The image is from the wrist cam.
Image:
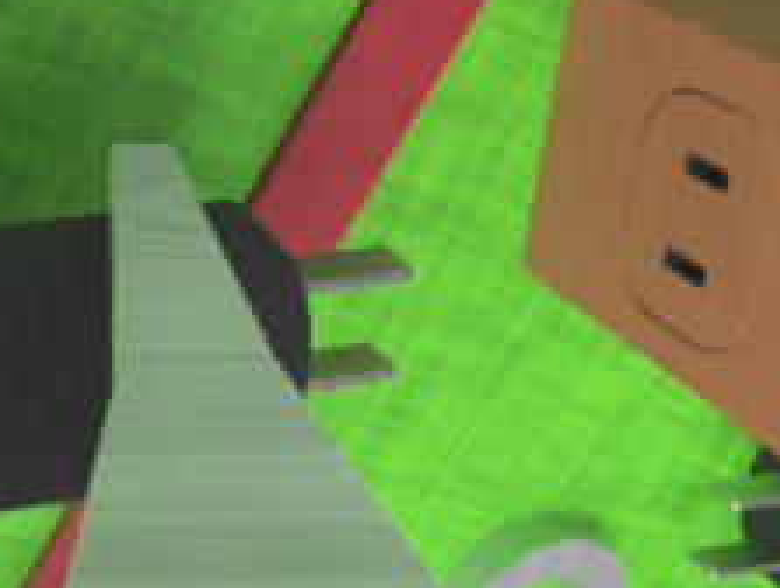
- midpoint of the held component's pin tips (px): (393, 311)
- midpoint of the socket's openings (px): (695, 220)
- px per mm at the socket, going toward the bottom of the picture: 8.2
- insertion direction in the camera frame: [0.94, -0.12, 0.31]
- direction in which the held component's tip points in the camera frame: [0.94, -0.12, 0.32]
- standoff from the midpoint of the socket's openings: 43 mm
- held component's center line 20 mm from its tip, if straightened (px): (235, 333)

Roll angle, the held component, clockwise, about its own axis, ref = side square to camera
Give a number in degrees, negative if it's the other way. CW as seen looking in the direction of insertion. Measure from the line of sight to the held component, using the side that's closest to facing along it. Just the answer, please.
32

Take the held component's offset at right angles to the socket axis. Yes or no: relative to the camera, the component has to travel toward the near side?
Yes

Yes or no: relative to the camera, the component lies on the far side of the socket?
Yes
